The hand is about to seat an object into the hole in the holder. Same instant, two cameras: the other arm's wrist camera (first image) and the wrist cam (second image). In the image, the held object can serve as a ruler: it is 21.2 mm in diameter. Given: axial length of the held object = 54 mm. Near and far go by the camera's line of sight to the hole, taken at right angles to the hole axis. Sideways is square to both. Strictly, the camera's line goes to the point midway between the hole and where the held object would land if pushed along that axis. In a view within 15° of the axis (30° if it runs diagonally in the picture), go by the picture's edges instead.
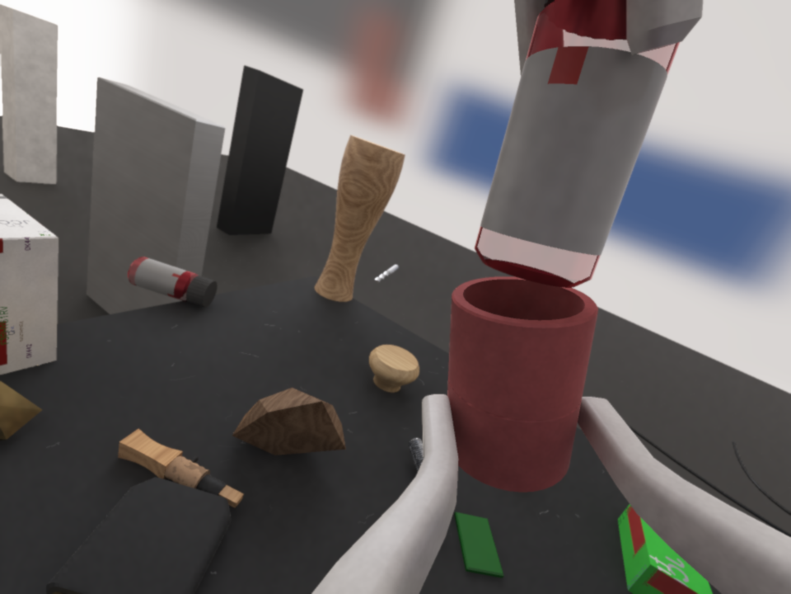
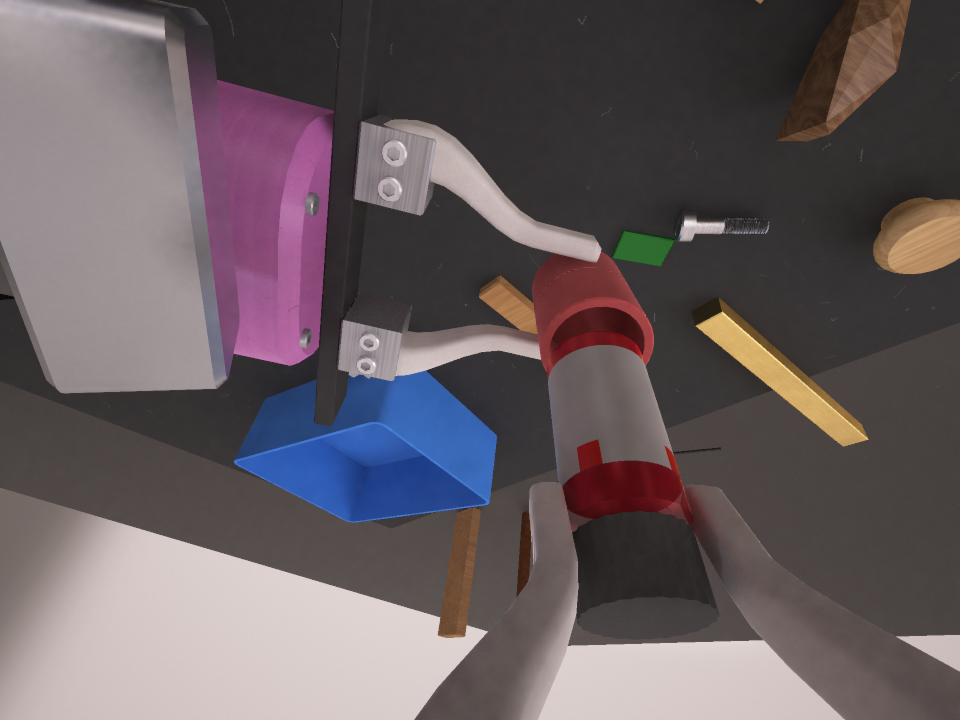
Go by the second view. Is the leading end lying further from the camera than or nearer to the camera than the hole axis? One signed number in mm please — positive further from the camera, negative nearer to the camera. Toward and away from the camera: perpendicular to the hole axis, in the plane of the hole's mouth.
-1
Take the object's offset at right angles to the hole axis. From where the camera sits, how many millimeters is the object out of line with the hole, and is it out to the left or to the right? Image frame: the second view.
2 mm, to the left
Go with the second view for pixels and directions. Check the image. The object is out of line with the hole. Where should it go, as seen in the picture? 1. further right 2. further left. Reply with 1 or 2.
1
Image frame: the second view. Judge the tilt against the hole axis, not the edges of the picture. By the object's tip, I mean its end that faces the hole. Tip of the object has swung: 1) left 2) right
2
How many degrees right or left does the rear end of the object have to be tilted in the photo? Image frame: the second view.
4.2° right.
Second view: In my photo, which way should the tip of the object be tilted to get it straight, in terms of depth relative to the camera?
Away from the camera
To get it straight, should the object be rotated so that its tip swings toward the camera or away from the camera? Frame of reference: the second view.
Away from the camera
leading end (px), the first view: [527, 272]
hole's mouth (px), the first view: [521, 296]
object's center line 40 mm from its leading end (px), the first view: [605, 29]
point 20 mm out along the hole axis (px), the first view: [532, 191]
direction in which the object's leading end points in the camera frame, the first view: [-0.21, 0.94, 0.28]
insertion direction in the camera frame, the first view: [0.01, 0.94, 0.34]
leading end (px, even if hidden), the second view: [592, 359]
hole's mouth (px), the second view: [596, 349]
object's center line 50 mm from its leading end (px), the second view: [639, 589]
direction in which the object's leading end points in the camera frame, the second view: [0.03, -0.70, 0.71]
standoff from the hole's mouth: 6 mm
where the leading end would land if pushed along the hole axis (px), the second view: [588, 347]
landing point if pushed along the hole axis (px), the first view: [524, 300]
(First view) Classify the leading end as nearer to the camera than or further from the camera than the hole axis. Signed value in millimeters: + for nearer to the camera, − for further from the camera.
2
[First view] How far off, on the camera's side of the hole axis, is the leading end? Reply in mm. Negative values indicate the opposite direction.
2
